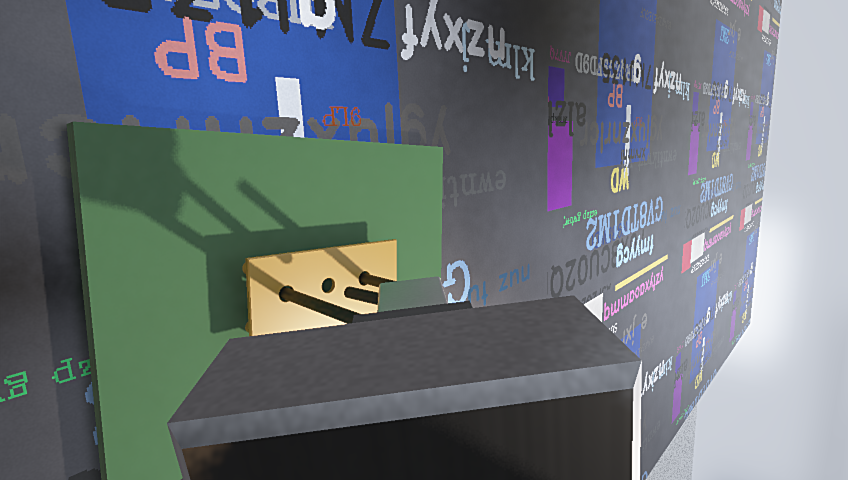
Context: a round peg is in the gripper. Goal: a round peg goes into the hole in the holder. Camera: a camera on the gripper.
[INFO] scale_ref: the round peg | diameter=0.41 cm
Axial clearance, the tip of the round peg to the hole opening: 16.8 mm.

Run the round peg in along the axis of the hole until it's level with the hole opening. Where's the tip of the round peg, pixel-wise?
(321, 283)
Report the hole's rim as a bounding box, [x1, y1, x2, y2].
[321, 277, 334, 293]
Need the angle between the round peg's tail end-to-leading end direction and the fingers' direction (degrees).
47 degrees
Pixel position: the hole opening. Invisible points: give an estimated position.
(328, 285)
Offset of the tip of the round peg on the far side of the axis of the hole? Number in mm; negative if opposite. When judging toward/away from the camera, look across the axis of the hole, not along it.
-3.3
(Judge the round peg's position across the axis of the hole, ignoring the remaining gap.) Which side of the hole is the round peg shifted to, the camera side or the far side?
The camera side, 3.3 mm.
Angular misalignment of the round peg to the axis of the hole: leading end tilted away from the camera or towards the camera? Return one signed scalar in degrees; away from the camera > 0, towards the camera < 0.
-4
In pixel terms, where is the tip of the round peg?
(348, 292)
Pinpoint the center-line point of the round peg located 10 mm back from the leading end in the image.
(368, 296)
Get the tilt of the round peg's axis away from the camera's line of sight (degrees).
43 degrees
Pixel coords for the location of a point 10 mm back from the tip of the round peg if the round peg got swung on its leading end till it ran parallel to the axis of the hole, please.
(366, 297)
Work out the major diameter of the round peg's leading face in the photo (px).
12 px
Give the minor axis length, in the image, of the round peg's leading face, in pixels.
9 px
